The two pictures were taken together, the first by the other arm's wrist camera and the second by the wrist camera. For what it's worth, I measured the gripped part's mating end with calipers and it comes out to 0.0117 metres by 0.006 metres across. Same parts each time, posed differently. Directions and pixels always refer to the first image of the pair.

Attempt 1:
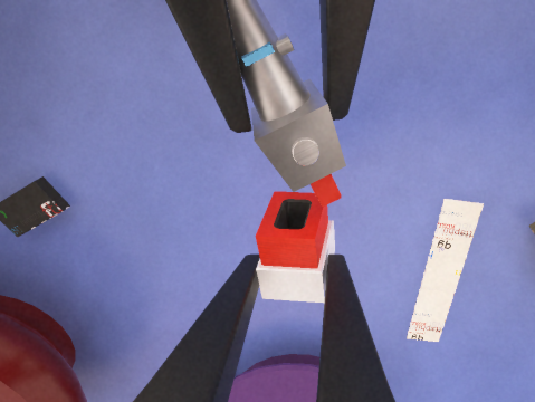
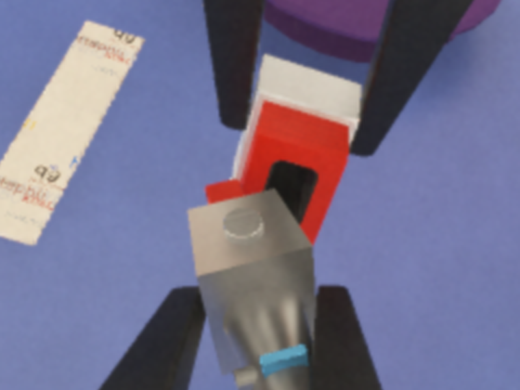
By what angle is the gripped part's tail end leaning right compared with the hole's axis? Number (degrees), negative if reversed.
-21
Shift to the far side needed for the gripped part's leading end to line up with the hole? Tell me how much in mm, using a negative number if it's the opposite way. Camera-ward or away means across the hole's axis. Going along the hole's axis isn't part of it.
2.4
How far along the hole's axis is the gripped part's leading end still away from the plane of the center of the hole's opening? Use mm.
7.2 mm

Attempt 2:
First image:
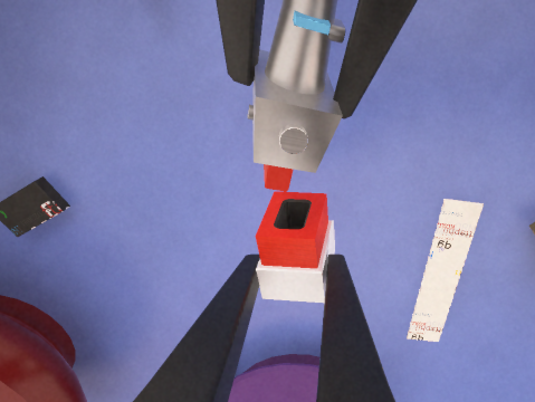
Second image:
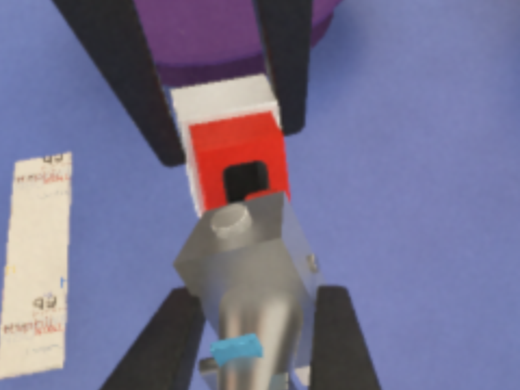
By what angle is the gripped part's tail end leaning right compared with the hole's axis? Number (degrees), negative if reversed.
17
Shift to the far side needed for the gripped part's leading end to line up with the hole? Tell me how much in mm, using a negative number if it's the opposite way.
3.0
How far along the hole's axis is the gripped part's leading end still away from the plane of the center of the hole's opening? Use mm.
13.9 mm

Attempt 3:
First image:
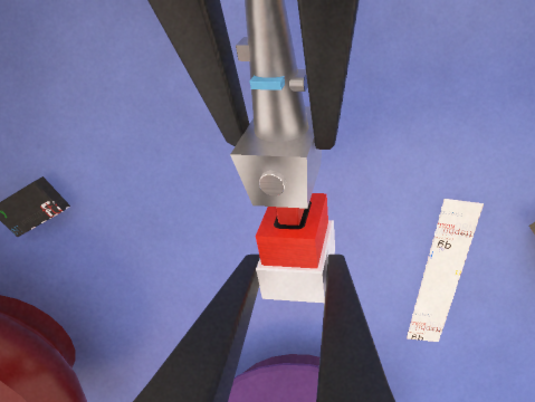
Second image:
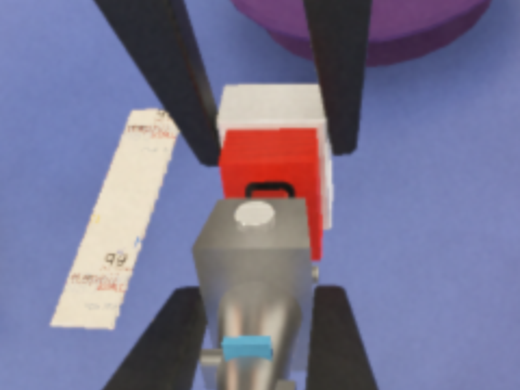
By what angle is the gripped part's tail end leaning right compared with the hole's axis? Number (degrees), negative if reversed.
0
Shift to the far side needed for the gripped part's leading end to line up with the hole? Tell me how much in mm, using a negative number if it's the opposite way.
0.0
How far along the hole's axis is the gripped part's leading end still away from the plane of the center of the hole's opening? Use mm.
0.2 mm
